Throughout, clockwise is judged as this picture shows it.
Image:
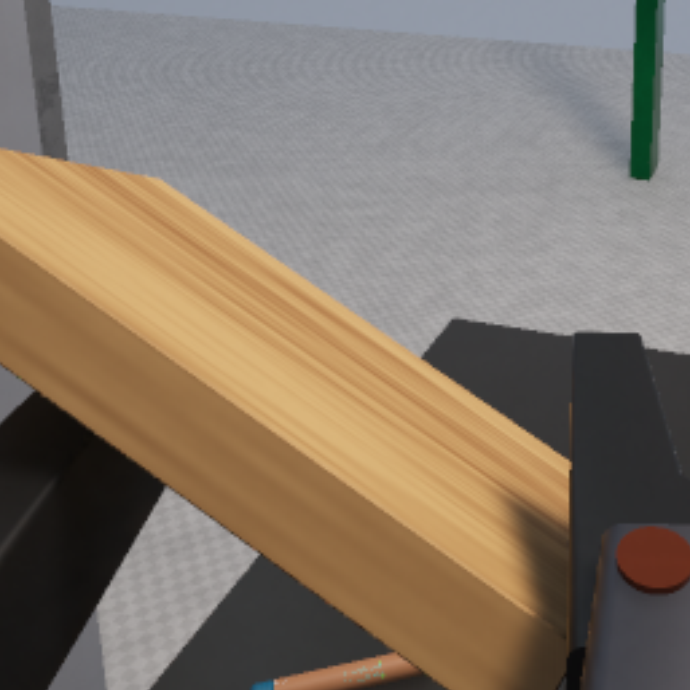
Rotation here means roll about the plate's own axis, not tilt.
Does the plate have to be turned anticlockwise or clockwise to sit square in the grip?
anticlockwise

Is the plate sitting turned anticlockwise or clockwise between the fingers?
clockwise

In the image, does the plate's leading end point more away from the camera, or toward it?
away
